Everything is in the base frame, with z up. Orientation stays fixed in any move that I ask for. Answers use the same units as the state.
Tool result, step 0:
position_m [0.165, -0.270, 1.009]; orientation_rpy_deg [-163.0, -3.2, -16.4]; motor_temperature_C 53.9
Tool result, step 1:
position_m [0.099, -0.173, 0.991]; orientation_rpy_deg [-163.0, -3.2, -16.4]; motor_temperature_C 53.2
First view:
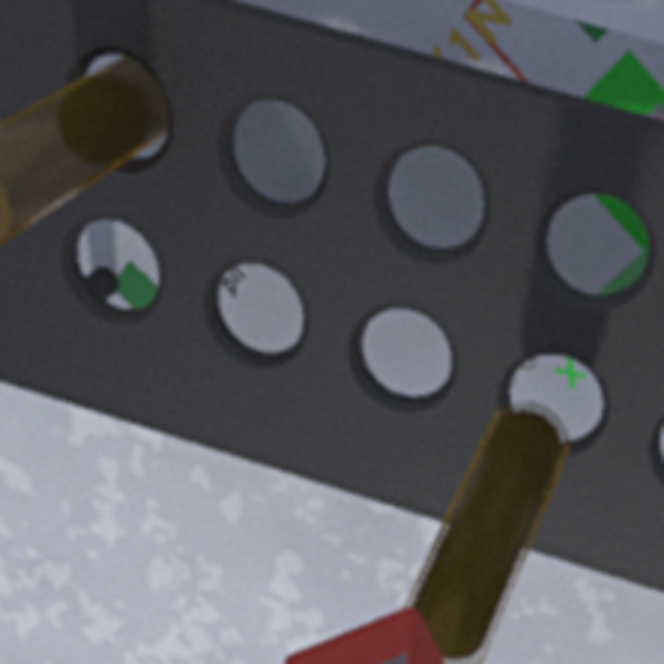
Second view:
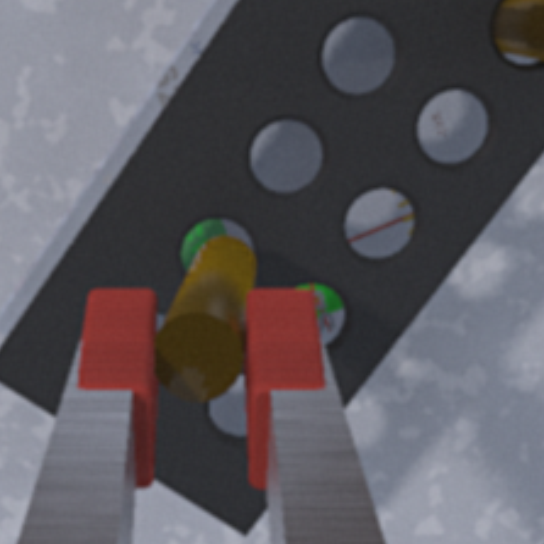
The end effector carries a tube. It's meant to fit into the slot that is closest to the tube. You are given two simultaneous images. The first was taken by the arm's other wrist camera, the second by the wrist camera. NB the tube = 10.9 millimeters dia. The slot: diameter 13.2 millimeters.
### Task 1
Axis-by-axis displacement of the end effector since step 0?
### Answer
[-0.066, 0.097, -0.018]
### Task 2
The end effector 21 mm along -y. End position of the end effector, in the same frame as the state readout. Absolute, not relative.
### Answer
[0.099, -0.194, 0.991]
